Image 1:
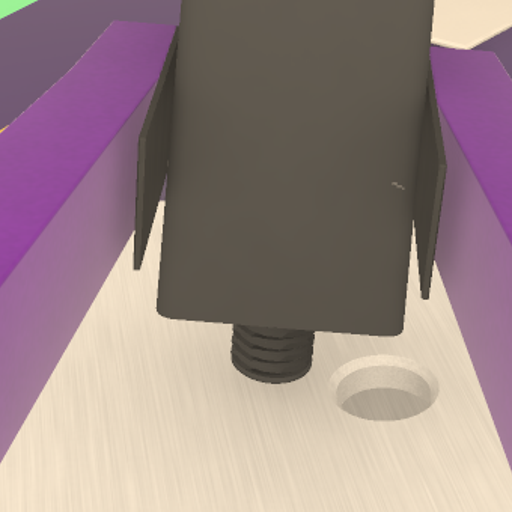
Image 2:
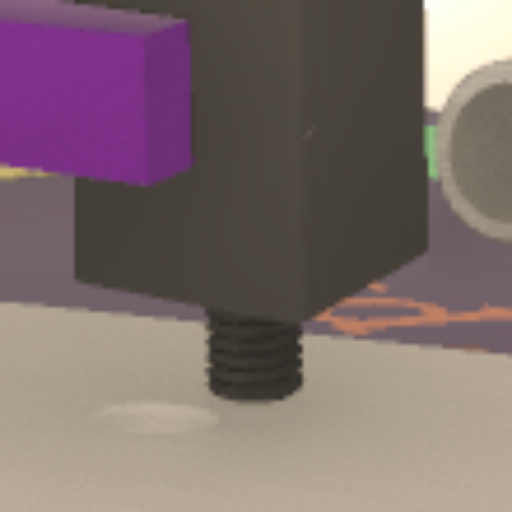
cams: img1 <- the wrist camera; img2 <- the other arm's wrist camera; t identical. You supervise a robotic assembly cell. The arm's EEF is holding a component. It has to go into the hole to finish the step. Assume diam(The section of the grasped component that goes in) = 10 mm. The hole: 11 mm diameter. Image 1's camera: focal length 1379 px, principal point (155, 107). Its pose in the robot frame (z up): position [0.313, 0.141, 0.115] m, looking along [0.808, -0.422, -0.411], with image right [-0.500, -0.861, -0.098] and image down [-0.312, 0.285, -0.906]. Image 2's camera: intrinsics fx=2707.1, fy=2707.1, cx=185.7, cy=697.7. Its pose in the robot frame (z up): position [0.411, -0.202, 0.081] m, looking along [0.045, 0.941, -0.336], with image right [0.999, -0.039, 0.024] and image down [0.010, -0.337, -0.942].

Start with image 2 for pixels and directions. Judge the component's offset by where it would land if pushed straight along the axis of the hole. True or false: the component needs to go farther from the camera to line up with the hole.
False
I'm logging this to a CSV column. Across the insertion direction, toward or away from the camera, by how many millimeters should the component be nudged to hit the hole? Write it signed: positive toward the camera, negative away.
9
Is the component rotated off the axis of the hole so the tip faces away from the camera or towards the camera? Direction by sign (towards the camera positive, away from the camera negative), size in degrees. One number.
-7.8
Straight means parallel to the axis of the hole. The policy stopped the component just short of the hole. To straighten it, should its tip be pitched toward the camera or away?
Its tip should be pitched toward the camera.
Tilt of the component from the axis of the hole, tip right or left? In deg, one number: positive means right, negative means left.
+2.5
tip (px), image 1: (270, 361)
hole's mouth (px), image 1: (383, 386)
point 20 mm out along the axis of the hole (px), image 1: (377, 237)
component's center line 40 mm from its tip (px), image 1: (298, 48)
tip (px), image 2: (255, 386)
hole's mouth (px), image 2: (153, 417)
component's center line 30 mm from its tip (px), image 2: (252, 95)
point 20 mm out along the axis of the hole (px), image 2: (157, 215)
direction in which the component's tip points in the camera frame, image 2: [0.02, 0.89, 0.46]
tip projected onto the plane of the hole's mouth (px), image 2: (254, 399)
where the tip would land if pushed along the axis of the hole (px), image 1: (271, 371)
